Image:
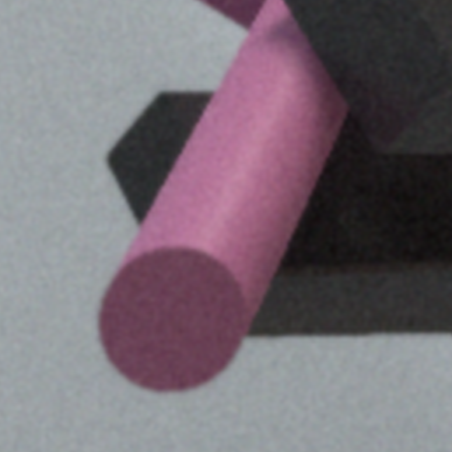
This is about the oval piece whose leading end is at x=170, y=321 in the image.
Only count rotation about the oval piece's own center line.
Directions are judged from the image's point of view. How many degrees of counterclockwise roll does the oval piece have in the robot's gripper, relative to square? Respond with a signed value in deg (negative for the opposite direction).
+6
